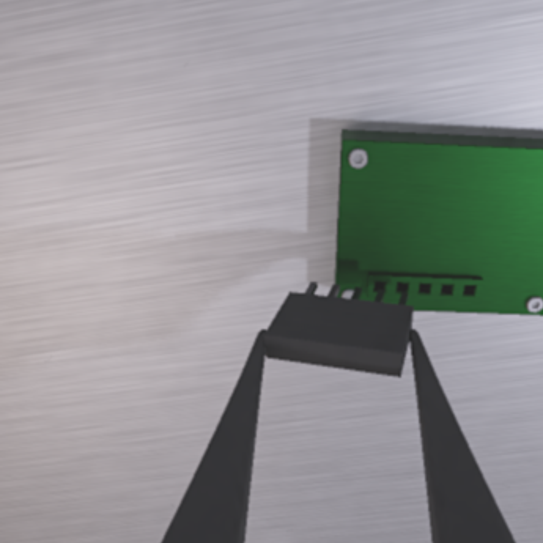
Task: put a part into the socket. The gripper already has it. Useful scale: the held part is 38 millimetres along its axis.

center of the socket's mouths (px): [424, 289]
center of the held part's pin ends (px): [358, 289]
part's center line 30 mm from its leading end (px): [338, 339]
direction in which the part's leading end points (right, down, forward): [0.24, -0.56, 0.79]
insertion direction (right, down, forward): [-0.01, -0.50, 0.87]
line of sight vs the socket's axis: 27 degrees
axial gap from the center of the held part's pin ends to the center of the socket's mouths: 4.4 mm
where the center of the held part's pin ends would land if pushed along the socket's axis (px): [358, 284]
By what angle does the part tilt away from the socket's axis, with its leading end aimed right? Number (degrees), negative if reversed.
15
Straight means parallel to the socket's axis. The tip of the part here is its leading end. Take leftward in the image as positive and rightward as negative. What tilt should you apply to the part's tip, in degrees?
15°
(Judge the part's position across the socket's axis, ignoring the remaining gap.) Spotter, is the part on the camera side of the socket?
Yes
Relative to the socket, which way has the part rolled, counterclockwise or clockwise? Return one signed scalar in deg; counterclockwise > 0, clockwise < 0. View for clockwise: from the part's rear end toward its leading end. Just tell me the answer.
3
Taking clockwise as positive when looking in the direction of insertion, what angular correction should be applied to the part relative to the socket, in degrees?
3°
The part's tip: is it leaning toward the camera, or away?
toward
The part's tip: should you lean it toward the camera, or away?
away
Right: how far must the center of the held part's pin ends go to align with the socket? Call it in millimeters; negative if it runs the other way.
22.6
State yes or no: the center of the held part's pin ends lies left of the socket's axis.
yes
